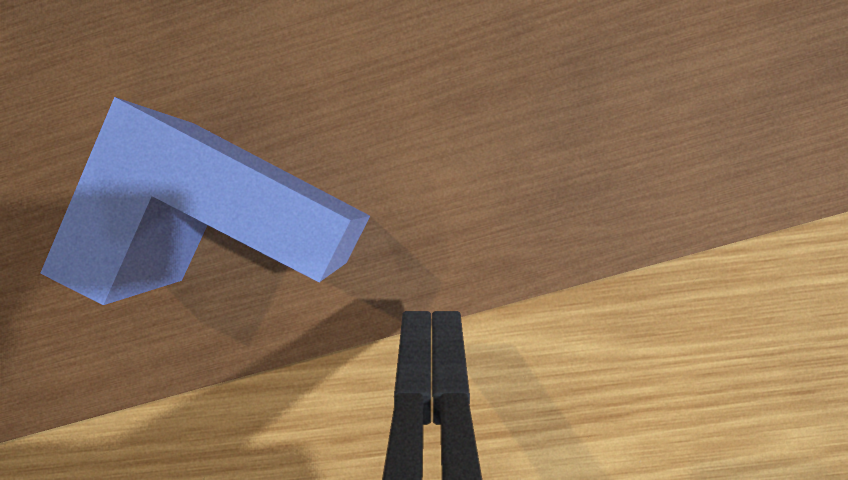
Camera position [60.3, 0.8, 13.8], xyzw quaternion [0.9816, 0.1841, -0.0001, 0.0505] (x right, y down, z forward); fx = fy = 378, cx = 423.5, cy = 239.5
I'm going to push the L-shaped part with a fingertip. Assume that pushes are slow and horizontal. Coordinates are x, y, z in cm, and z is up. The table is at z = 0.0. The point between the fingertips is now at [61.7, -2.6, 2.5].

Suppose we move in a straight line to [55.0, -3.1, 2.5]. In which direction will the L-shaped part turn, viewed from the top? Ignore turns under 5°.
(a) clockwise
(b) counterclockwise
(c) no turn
c

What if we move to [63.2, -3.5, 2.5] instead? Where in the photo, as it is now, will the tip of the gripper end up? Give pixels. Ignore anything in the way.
[465, 366]

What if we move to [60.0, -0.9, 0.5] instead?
[405, 245]
